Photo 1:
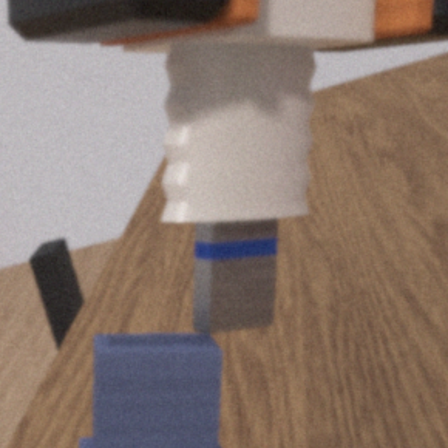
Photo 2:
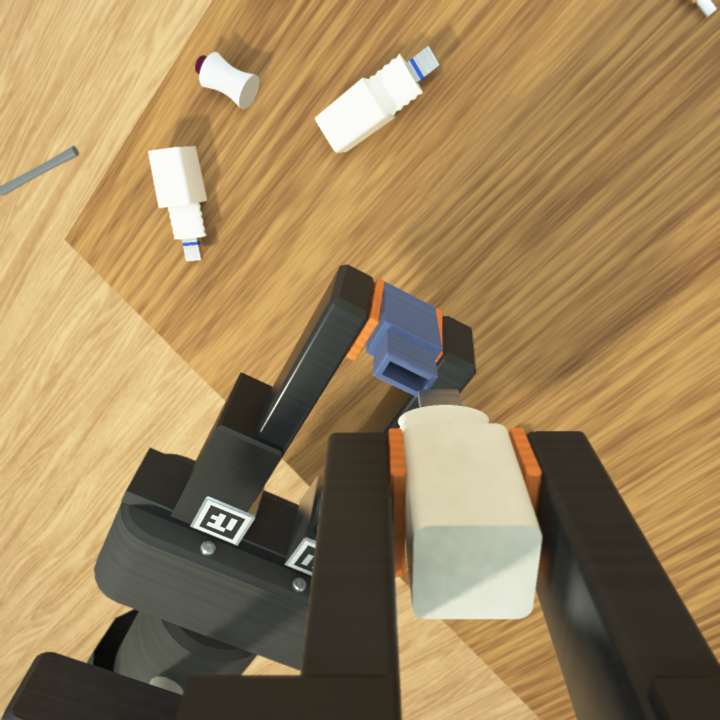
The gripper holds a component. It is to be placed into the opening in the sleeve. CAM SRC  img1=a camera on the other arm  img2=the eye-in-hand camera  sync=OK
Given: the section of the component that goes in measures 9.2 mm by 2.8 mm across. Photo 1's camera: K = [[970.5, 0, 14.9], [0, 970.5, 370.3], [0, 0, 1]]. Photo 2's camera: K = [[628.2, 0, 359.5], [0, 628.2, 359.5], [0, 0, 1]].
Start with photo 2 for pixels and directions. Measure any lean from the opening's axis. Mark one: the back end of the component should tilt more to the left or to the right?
left

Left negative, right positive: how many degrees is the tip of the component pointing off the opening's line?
-2°

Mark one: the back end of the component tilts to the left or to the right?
right

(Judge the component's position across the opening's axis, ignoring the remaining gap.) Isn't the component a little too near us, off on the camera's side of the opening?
No

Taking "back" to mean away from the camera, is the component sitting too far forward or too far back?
too far back

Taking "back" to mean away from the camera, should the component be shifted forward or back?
forward

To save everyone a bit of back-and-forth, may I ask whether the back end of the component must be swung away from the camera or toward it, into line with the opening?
Away

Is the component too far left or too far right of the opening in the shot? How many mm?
Right, 7.1 mm

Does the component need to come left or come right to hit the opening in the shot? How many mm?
Left, 7.1 mm

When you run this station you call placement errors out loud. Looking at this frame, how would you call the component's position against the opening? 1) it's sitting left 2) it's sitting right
2

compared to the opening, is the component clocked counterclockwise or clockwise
counterclockwise

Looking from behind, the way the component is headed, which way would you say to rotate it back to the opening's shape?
Clockwise.
